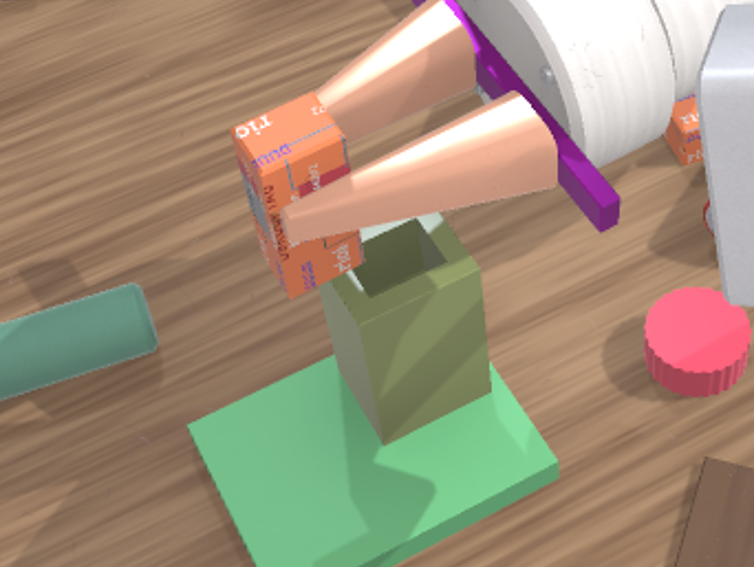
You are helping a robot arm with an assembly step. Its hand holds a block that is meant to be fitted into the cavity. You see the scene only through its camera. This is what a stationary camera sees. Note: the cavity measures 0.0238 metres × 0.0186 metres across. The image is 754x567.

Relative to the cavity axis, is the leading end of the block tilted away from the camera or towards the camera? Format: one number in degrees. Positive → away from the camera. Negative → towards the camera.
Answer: 4
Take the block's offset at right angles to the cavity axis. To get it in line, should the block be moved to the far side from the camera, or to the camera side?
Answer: To the far side from the camera, 3 mm.
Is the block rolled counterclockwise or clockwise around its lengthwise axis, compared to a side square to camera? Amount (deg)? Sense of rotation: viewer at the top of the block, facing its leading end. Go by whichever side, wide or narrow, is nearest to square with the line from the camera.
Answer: 18 deg counterclockwise
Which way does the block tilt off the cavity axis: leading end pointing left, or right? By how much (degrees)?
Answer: 1 deg left
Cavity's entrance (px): (393, 257)
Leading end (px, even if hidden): (313, 260)
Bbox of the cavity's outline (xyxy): [340, 217, 447, 298]
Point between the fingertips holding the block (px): (265, 197)
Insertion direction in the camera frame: [0.06, 0.63, 0.77]
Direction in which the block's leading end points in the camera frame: [0.03, 0.58, 0.82]
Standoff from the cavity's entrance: 9 mm
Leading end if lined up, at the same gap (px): (389, 235)
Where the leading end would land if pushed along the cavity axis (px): (318, 282)
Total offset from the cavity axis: 22 mm
